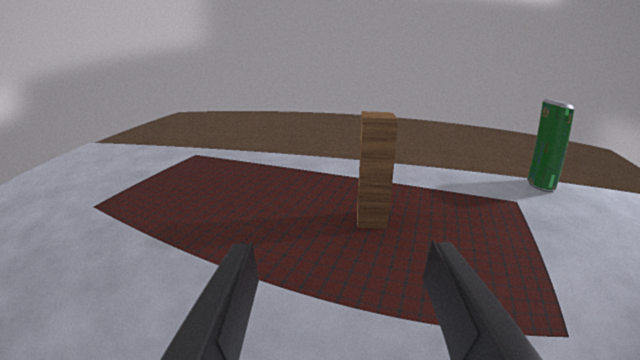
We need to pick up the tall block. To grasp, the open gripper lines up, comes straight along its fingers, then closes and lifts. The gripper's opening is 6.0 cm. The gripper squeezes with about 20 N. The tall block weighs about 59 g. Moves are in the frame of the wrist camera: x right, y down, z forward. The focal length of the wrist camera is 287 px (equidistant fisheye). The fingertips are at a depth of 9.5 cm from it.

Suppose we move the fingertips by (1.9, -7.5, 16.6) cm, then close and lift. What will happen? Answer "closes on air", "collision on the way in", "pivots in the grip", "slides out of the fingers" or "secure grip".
collision on the way in

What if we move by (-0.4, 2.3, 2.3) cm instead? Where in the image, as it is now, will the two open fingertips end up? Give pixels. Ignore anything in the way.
(260, 296) and (395, 296)

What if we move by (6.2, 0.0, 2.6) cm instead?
(409, 244) and (516, 236)
